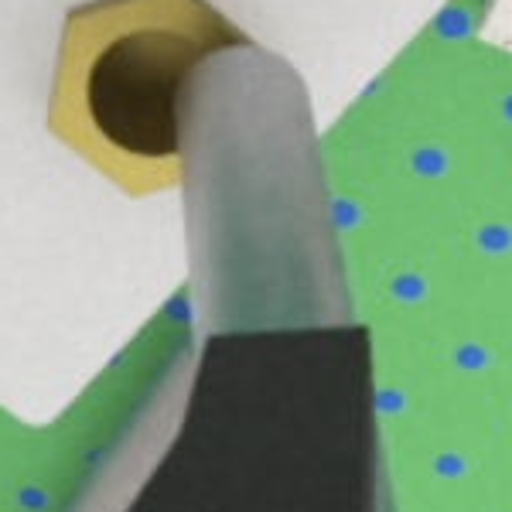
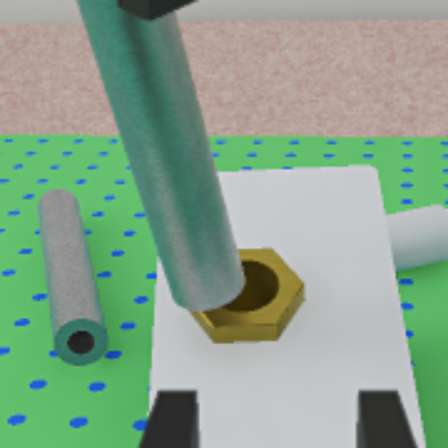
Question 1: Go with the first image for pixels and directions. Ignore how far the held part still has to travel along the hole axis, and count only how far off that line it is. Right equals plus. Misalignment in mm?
12.0 mm
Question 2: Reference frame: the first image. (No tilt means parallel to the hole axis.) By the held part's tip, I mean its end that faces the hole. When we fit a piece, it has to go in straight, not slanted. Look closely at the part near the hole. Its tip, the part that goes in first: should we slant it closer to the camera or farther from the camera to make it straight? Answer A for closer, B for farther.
B
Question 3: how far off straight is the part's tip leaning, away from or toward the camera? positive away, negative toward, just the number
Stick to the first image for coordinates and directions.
-12°
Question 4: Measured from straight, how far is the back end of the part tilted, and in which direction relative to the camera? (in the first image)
12°, away from the camera
